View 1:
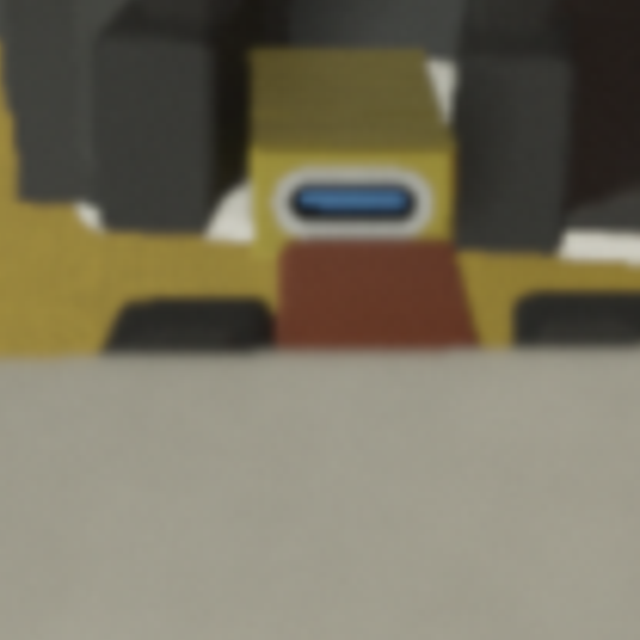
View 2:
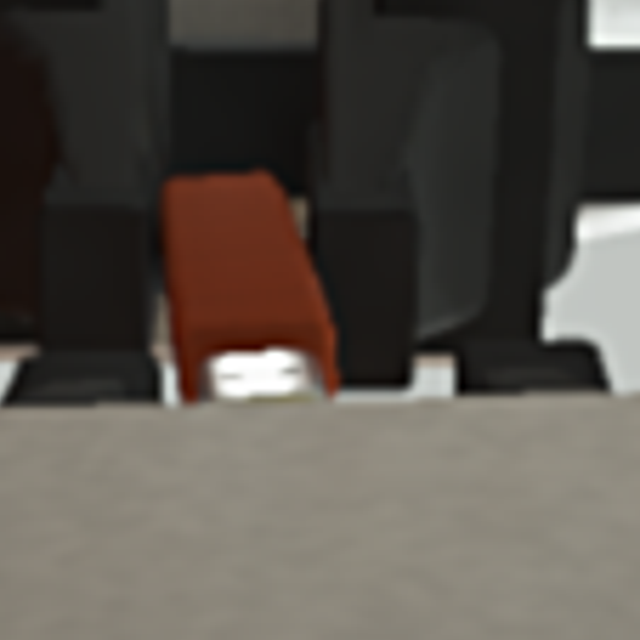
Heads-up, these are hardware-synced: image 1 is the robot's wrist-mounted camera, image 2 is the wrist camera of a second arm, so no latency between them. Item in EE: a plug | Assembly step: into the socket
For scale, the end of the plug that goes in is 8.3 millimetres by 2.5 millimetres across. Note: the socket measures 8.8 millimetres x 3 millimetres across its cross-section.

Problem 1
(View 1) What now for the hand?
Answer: It's lined up and straight, so slide it straight in.
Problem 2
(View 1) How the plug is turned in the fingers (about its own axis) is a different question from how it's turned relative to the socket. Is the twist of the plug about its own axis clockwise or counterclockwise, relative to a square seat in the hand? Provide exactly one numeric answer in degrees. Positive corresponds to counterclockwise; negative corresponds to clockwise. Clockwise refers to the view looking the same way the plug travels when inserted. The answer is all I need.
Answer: -3.5
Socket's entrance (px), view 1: (353, 203)
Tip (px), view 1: (360, 252)
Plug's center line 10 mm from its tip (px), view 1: (368, 307)
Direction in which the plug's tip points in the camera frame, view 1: [-0.06, -0.32, 0.94]
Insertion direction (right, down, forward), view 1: [-0.07, -0.33, 0.94]
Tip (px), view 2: (265, 410)
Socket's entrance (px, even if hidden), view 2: (280, 468)
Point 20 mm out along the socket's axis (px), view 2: (252, 354)
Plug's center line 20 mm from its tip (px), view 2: (242, 309)
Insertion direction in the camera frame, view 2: [0.12, 0.33, -0.94]
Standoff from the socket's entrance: 9.7 mm
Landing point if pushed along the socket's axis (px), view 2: (280, 469)
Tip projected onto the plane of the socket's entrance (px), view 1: (353, 204)
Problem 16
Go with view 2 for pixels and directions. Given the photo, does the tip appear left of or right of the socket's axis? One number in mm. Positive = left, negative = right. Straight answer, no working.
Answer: 0.0
